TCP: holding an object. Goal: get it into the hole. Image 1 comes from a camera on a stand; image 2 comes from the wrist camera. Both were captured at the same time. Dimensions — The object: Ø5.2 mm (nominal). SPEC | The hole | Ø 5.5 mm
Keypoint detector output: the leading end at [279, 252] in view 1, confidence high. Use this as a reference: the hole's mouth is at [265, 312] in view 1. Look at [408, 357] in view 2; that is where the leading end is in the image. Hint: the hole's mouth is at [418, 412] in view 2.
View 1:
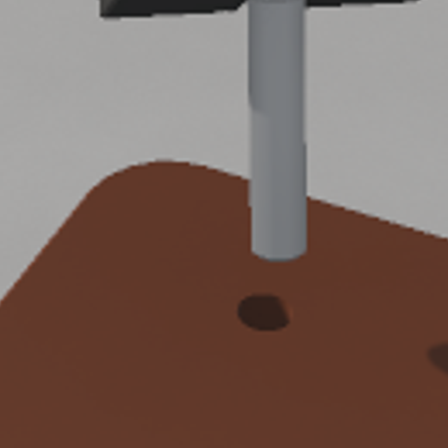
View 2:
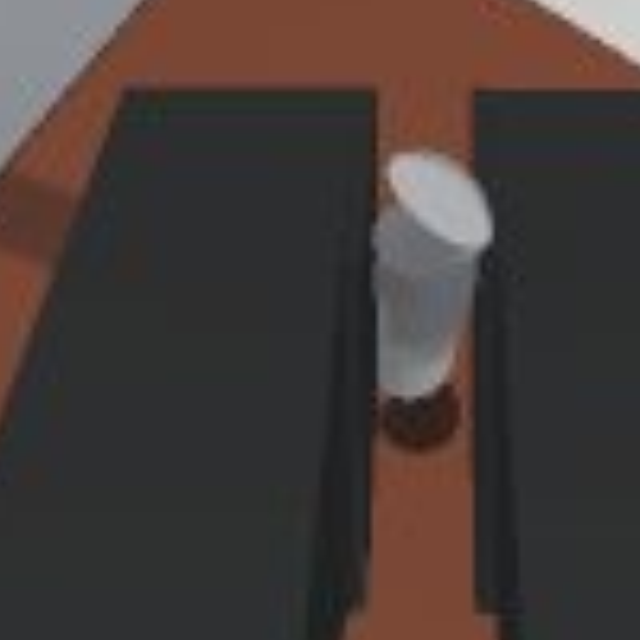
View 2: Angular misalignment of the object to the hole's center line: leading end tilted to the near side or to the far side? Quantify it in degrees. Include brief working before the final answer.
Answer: If it were straight, the object would be seen about 21° from end-on
It's seen about 6° from end-on
Its upper end leans 21 - 6 = 15° to the near side, so its leading end points to the far side
Final answer: 15 degrees to the far side
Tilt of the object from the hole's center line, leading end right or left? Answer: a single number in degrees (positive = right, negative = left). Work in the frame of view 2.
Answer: -1
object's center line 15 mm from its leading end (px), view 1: [277, 105]
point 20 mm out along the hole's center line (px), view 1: [278, 147]
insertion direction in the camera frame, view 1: [-0.01, 0.83, 0.56]
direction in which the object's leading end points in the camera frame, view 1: [0.04, 0.94, 0.33]
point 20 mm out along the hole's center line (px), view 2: [422, 290]
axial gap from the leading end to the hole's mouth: 8.0 mm
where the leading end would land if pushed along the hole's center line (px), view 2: [407, 402]
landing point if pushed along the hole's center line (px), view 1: [273, 316]
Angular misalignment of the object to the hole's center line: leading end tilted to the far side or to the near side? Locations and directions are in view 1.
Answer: near side
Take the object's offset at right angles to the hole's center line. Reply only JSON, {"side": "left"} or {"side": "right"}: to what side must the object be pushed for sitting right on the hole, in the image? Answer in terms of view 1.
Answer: {"side": "left"}
